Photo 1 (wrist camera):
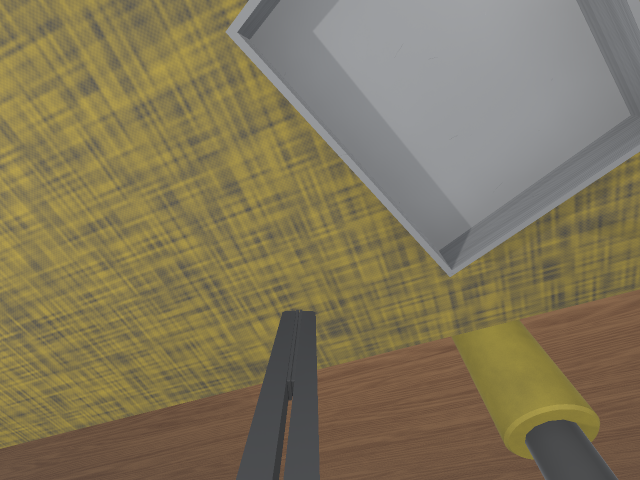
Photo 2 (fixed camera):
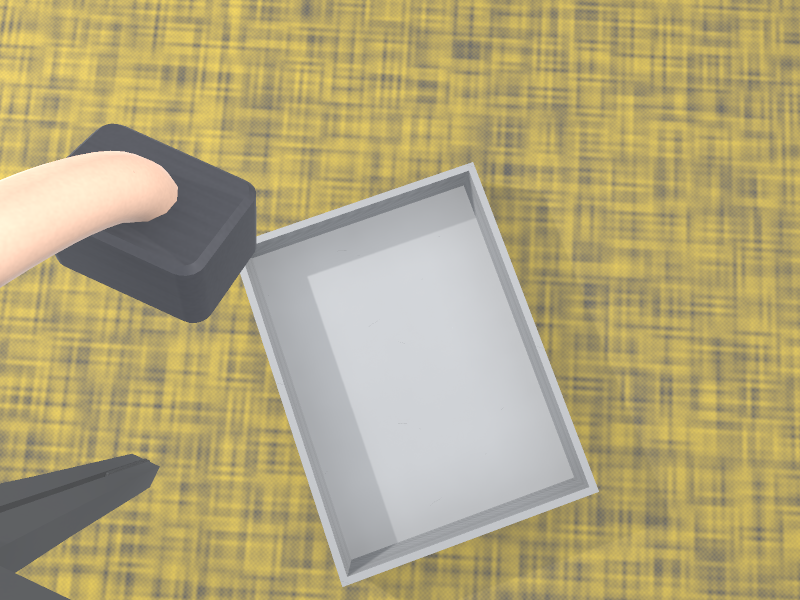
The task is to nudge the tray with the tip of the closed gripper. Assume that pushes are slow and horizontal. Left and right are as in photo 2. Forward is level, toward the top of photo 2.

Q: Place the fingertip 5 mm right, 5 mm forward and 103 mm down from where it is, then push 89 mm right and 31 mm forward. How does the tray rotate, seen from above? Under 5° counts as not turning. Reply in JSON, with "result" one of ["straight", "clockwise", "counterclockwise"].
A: {"result": "straight"}
